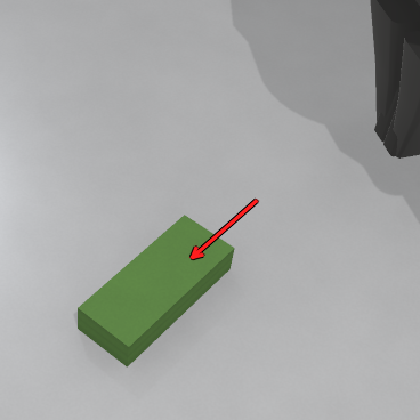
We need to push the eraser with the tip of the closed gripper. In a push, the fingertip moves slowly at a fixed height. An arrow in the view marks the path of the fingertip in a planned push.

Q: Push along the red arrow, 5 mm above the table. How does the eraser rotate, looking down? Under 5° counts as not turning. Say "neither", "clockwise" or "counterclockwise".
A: neither
